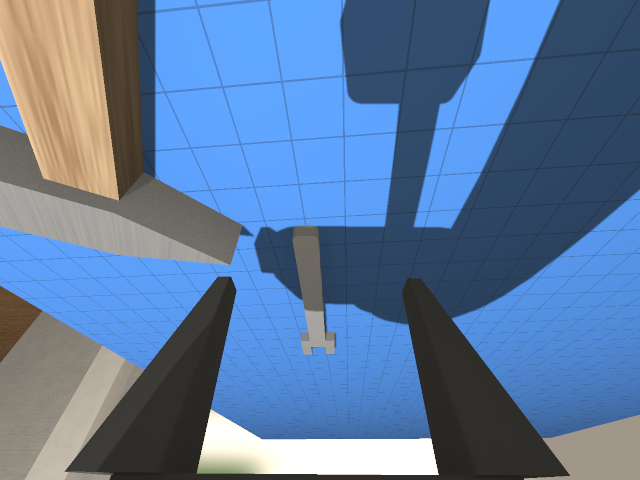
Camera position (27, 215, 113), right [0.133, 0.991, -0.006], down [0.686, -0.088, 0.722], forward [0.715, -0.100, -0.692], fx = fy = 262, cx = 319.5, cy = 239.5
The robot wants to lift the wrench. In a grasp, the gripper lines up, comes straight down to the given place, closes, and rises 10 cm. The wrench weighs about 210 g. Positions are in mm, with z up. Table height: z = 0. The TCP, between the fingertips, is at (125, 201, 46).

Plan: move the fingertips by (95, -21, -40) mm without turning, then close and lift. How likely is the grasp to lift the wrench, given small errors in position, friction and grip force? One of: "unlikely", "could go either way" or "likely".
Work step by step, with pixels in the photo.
Open fingertips: (262, 310) and (356, 310)
Their height above the table: 6 mm
Way in: clear.
The fingers overlap it by 3 mm from their tips.
Width at the pads: 14 mm
Once gripped, the pads press on it head-on.
Weight: about 210 g
Center of mass: (314, 313), 7 mm horizontally from the middle of where it's gripped
The pads can hold that.
Answer: likely

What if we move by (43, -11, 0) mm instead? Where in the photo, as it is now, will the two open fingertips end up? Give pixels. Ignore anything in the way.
(242, 327) and (377, 328)

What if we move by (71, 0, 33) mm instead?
(267, 404) and (405, 405)
